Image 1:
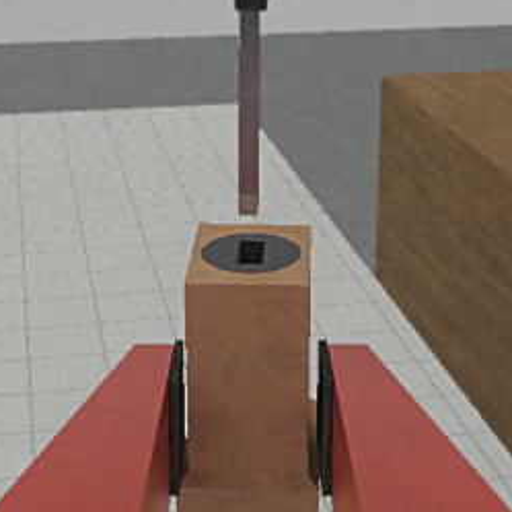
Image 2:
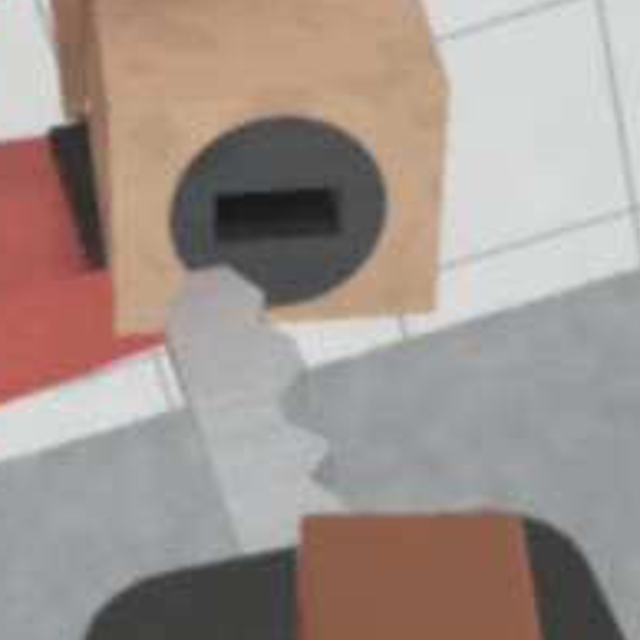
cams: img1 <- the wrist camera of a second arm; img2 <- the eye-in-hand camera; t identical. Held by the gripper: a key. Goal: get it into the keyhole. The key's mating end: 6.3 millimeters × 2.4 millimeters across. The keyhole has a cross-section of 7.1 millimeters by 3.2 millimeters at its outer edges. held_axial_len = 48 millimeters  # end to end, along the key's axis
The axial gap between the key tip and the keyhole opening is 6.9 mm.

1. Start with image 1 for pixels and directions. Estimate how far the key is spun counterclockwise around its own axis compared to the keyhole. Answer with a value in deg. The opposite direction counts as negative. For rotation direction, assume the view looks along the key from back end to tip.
5
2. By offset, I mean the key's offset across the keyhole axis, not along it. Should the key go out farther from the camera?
Yes
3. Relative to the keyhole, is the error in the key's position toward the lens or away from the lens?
Toward the lens
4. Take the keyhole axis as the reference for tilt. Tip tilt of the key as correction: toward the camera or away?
As correction, the tip should be tilted 6° away from the camera.
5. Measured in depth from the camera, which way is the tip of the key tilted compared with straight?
Toward the camera
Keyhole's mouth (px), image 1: [250, 252]
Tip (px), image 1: [247, 213]
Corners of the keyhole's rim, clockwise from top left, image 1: [239, 241], [265, 241], [262, 264], [236, 264]
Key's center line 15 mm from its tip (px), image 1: [248, 86]
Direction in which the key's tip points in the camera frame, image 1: [-0.01, 0.97, 0.25]
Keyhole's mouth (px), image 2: [278, 214]
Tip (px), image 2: [209, 287]
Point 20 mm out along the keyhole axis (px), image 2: [323, 426]
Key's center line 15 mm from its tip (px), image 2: [270, 452]
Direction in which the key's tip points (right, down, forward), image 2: [-0.18, -0.69, 0.70]
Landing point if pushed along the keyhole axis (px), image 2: [197, 218]
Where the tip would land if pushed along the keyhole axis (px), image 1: [248, 267]
